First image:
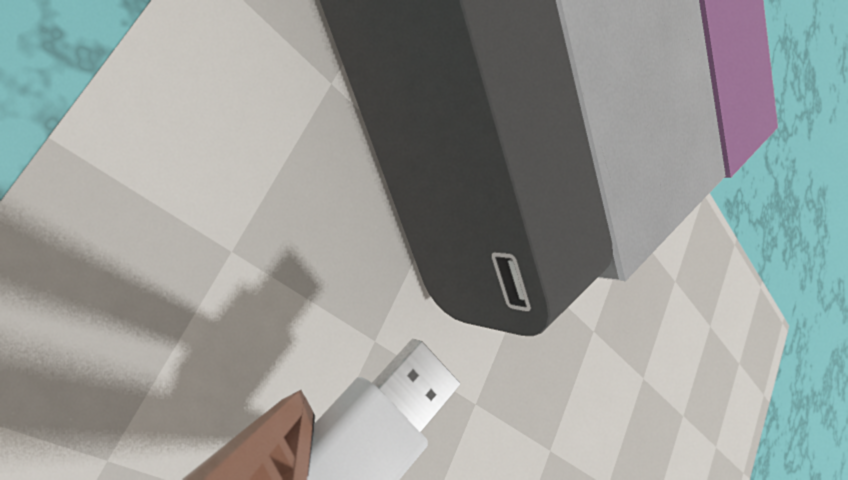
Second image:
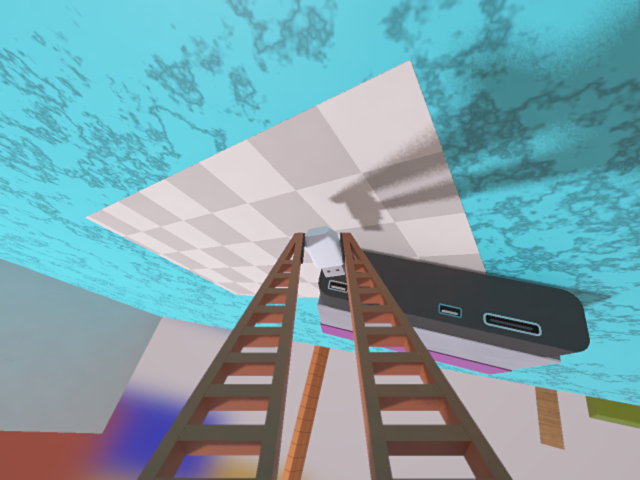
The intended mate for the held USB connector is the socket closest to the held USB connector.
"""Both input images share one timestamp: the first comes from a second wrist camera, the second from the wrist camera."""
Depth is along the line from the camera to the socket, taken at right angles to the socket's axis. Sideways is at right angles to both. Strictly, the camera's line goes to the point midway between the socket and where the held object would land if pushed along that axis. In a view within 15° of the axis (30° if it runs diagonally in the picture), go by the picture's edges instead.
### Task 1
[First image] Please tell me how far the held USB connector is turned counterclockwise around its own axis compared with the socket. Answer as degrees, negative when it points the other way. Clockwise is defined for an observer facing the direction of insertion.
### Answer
14.6
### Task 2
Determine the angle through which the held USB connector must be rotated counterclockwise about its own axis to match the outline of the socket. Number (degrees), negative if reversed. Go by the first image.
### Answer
-14.6
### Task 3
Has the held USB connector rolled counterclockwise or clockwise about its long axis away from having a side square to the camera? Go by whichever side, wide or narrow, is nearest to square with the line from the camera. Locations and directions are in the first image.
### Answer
clockwise
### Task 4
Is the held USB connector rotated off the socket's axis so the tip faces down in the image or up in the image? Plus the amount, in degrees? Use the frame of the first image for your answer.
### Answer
7.2 deg up
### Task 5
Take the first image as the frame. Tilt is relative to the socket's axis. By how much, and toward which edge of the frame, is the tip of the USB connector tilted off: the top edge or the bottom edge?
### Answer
7.2° toward the top edge
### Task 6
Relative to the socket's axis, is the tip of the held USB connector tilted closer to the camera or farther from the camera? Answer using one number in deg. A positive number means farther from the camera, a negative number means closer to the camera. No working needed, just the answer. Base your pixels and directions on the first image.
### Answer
-16.7
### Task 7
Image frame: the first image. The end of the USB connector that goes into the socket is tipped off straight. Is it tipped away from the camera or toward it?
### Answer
toward
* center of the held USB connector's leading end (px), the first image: (436, 360)
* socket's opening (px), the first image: (511, 282)
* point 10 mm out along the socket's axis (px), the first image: (482, 306)
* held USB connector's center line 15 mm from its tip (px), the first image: (383, 421)
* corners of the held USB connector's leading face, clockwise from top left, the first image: (412, 337), (422, 340), (461, 383), (450, 379)
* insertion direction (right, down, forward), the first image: [0.67, -0.47, 0.57]
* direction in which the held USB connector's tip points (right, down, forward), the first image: [0.66, -0.68, 0.33]
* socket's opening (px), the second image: (338, 286)
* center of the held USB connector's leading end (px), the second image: (335, 273)
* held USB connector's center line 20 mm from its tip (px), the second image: (326, 252)
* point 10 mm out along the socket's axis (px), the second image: (338, 281)
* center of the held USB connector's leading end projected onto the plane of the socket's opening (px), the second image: (336, 288)
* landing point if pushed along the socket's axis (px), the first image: (518, 288)
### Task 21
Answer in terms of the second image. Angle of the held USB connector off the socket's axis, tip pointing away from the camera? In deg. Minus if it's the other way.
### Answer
-12.8
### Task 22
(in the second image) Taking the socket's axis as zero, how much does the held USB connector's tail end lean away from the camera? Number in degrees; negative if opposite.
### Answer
12.8
